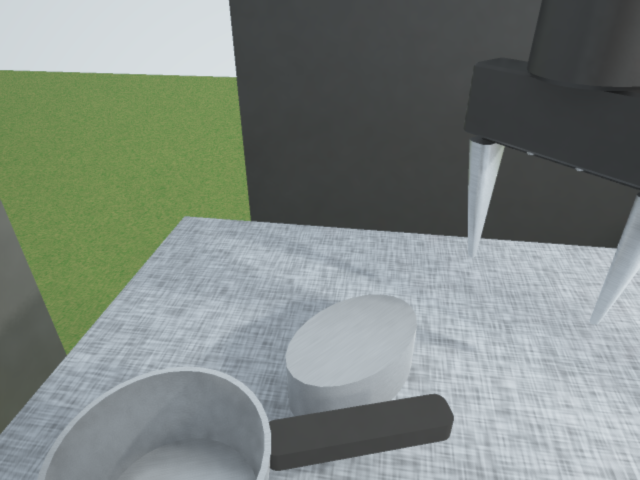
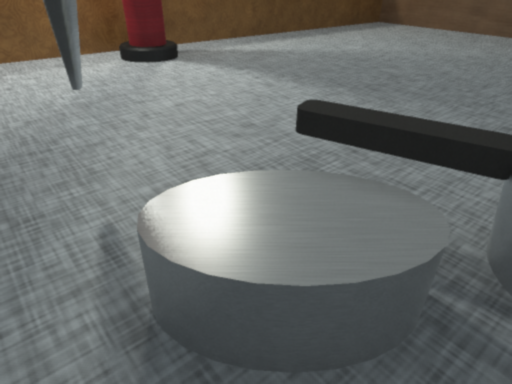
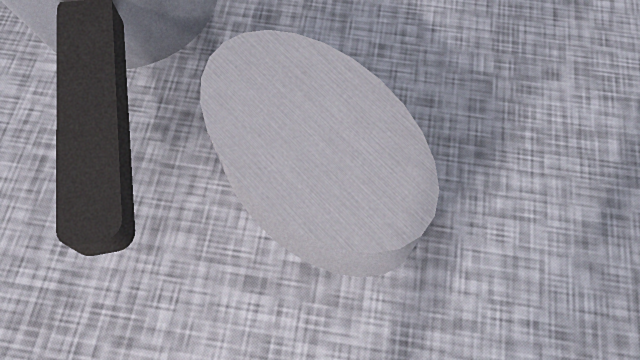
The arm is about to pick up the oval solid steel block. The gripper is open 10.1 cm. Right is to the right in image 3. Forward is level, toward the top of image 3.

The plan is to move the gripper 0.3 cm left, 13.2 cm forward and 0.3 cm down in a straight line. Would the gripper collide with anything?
No
